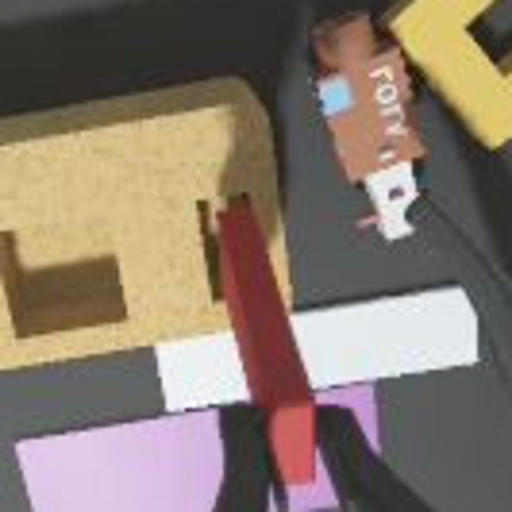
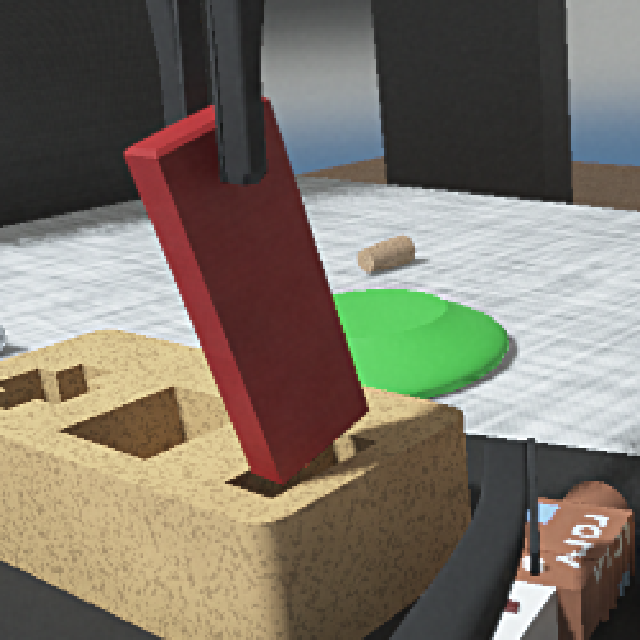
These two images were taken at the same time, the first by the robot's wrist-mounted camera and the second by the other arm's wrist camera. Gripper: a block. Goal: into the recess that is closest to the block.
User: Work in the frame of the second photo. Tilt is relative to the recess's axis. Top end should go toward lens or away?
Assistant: away
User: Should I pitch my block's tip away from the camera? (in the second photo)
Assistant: No.
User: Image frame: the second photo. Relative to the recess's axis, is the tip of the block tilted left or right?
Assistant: right
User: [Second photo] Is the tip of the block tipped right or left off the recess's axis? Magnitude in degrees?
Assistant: right, 11°
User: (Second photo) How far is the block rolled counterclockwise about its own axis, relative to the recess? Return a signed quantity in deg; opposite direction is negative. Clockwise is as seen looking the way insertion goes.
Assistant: -3
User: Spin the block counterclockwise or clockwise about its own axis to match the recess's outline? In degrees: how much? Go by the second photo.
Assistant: counterclockwise, 3°
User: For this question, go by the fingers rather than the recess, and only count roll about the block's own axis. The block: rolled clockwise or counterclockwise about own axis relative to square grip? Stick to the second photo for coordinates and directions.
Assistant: counterclockwise
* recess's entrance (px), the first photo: (229, 248)
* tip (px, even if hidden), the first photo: (235, 246)
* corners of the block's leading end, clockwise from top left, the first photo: (219, 211), (248, 207), (251, 278), (224, 282)
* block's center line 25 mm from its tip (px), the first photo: (254, 312)
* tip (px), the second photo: (313, 444)
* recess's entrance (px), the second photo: (303, 461)
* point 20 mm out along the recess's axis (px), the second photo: (291, 361)
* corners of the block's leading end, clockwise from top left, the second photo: (259, 474), (339, 408), (364, 416), (284, 484)
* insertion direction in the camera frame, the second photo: [0.05, 0.96, 0.28]
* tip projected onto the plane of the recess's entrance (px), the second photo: (315, 459)
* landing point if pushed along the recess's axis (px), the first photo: (234, 241)
